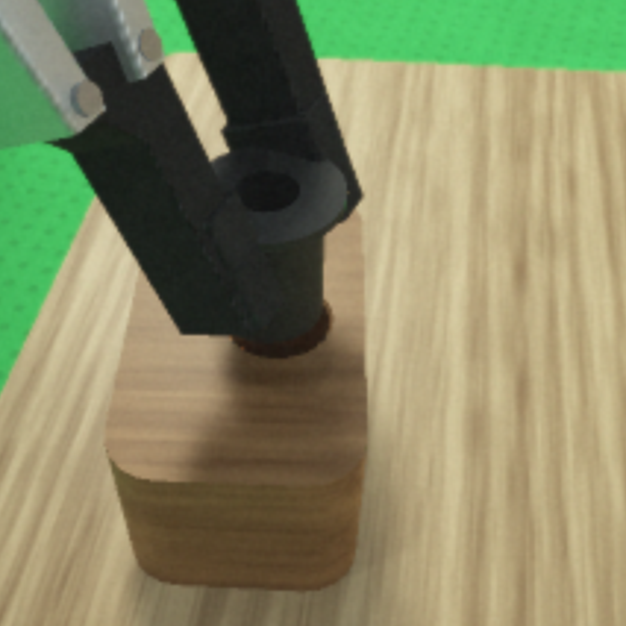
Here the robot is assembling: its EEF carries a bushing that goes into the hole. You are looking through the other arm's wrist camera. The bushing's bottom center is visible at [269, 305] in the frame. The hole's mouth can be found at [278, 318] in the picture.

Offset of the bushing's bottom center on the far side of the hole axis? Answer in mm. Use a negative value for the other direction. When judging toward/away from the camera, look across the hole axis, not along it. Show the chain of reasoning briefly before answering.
Bottom at [269, 305], hole at [278, 318]
Gap along the axis ≈ 7.0 mm
Pushed straight in, it lands at [270, 329]
Its miss has a component of 10.9 px towards the camera
Scale that way ≈ 3.38 px/mm
Offset = 10.9 / 3.38 = 3.2 mm
Answer: -3.2
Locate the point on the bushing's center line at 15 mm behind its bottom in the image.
[268, 248]
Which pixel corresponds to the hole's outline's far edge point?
[277, 283]
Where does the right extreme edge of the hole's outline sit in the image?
[329, 316]
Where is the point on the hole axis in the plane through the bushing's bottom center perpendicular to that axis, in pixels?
[277, 294]
